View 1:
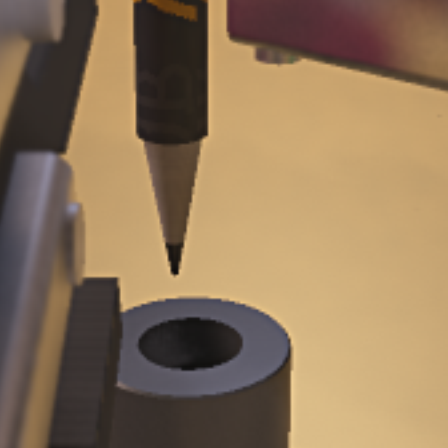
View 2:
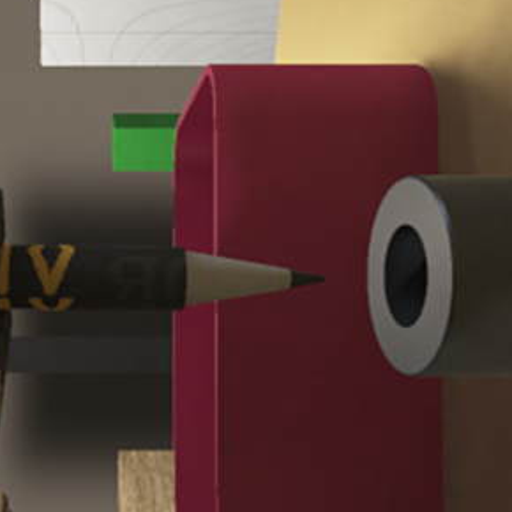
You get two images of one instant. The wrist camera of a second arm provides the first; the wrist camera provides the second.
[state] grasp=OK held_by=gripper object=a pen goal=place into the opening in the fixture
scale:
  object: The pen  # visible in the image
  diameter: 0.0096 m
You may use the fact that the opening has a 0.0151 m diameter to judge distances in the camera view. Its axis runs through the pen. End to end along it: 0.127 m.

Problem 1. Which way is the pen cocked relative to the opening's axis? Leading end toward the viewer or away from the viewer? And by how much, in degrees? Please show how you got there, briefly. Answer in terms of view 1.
Leading end at (175, 274)
30 mm back along its center line: (171, 67)
If it were straight, that would be at (171, 67)
The difference has a component of 0.4 px away from the viewer
At about 2.22 px/mm, that's 0.4 / 2.22 = 0.2 mm
Its rear end leans asin(0.2 / 30) = 0° that way
=> 0°
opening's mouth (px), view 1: (190, 342)
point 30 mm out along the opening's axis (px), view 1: (187, 146)
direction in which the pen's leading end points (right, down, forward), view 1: [-0.01, 0.93, 0.36]
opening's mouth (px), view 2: (404, 275)
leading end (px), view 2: (323, 279)
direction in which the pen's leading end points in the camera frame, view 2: [1.00, 0.01, 0.00]
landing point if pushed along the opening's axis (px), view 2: (398, 279)
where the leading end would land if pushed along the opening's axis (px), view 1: (176, 344)
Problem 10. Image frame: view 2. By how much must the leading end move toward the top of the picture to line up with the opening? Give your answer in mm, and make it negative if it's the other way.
0.5
